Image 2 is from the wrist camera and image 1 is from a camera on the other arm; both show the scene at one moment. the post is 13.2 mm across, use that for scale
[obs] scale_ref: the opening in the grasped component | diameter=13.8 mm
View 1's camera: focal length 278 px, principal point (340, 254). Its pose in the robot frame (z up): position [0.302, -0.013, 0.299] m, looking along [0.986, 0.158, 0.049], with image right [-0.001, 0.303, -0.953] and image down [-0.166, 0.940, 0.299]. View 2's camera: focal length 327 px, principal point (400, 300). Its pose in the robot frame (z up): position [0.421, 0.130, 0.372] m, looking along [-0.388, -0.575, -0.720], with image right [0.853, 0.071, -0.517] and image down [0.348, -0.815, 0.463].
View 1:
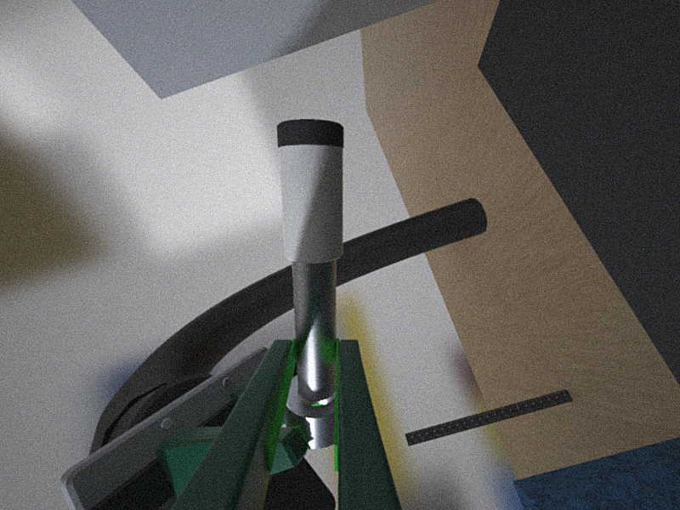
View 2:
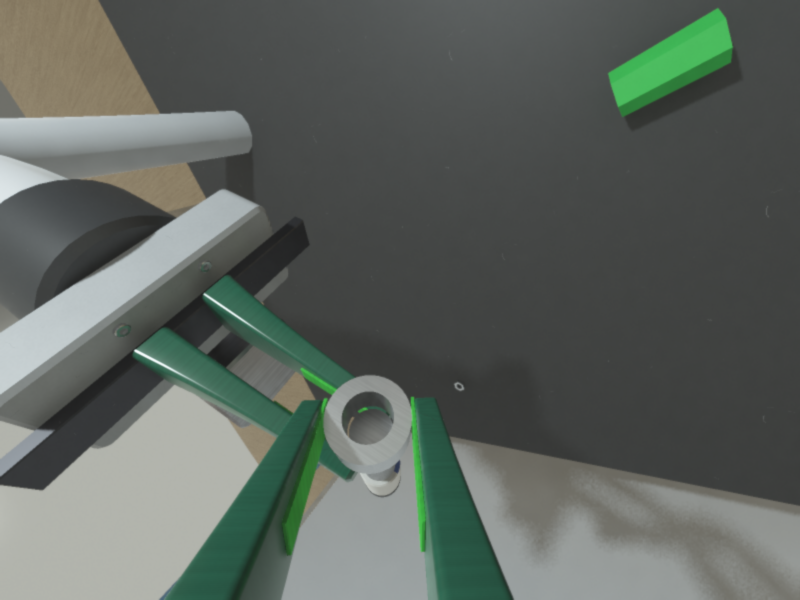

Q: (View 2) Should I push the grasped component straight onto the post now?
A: Yes. It's lined up and straight, so push it straight on.
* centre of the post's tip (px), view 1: (317, 386)
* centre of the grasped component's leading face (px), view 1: (317, 390)
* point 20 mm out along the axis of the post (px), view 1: (318, 432)
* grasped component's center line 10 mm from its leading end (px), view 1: (318, 413)
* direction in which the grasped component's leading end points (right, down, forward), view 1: [0.00, -0.96, -0.27]
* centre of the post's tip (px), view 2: (371, 431)
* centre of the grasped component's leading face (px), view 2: (371, 429)
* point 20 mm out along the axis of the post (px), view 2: (365, 408)
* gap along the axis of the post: 1.6 mm
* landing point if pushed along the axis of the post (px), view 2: (371, 431)
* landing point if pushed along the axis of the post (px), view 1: (317, 386)
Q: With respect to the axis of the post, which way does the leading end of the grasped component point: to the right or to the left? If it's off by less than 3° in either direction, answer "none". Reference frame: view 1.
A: none
